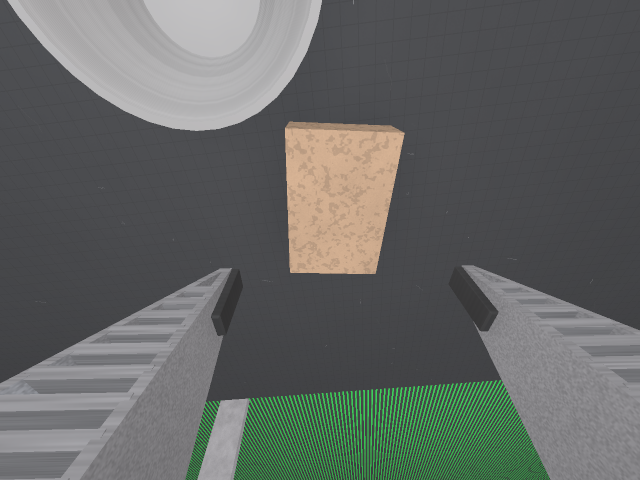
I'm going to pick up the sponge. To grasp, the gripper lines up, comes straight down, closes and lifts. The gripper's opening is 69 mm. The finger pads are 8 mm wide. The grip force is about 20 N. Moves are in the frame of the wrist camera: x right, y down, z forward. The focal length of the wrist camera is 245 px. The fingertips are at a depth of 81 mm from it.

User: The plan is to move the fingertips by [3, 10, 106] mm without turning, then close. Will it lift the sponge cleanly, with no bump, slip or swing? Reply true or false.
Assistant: false
